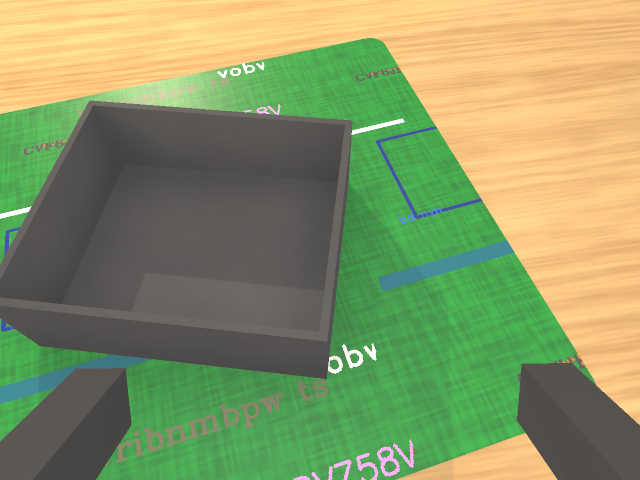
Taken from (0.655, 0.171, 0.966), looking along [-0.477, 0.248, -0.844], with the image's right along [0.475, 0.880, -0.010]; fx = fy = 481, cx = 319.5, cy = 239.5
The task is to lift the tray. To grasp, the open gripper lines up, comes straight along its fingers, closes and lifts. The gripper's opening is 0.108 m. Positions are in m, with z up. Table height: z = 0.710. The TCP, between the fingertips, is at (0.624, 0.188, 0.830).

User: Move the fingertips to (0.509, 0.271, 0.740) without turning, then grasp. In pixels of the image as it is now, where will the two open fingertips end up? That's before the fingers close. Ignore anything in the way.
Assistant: (263, 194) and (445, 191)

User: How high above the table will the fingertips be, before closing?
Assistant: 0.030 m

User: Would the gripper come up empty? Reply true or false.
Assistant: false
